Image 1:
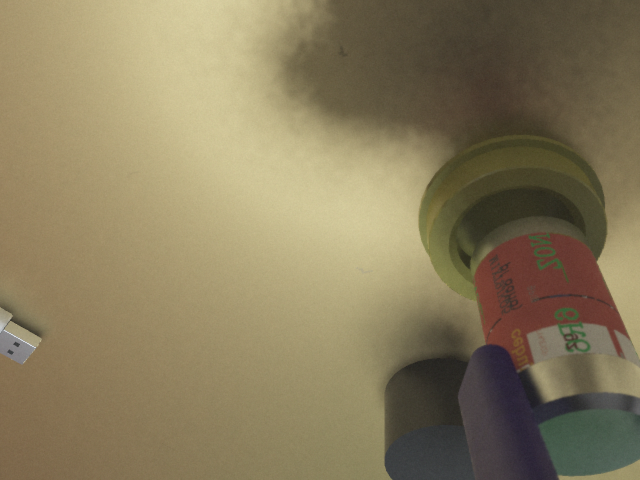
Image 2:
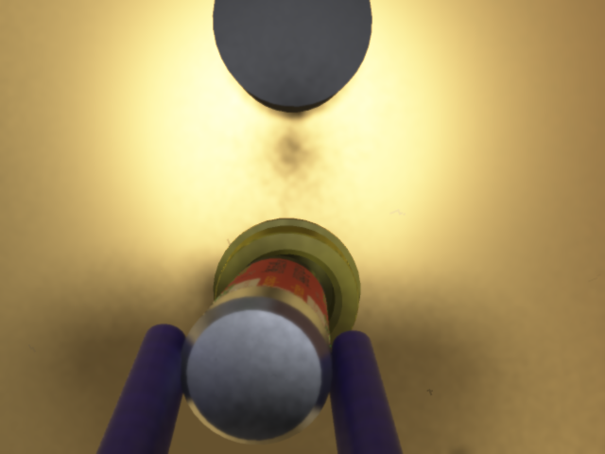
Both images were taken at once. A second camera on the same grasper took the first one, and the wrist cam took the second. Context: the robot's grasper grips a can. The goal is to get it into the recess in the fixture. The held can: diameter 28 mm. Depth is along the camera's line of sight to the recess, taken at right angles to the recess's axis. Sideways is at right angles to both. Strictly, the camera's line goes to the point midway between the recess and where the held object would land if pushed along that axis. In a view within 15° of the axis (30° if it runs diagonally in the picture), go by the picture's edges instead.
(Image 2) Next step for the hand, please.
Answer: Swing the can's tail end 3.7 degrees to the right and 5.9 degrees away from the viewer, pivoting on its leading end. Move the can 2.7 mm to the right and 1.2 mm away from the viewer. Then guide it straight in.
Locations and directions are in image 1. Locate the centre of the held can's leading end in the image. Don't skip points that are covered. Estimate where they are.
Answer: [526, 254]
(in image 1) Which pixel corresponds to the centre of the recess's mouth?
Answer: [515, 242]
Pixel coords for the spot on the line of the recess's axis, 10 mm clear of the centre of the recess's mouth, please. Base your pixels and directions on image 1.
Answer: [523, 267]
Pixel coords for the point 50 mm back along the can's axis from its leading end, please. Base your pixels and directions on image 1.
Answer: [585, 440]
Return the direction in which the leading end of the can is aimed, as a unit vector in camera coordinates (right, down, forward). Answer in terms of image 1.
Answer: [0.04, -0.67, 0.74]
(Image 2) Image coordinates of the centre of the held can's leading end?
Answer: [278, 301]
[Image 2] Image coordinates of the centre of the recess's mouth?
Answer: [287, 302]
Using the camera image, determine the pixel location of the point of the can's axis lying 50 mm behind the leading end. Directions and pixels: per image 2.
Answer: [254, 374]
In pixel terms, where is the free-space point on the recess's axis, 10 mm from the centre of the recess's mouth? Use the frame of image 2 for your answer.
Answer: [287, 316]
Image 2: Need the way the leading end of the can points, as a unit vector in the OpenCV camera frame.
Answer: [0.03, -0.09, 1.00]
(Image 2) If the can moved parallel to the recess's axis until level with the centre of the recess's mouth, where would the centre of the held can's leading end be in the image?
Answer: [278, 298]
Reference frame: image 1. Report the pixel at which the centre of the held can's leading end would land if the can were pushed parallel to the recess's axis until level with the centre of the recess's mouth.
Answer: [524, 248]
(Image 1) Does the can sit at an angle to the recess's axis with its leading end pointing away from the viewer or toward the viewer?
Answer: toward
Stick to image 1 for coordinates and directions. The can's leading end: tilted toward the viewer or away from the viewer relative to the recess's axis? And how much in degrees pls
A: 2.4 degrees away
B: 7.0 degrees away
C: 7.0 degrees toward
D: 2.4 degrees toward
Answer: C
